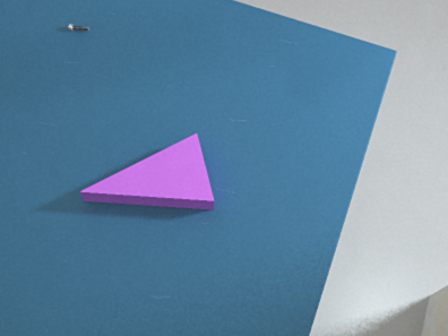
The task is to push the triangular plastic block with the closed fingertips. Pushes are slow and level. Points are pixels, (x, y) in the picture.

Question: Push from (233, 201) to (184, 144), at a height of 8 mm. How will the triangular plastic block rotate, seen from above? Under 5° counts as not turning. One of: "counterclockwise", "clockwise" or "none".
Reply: counterclockwise
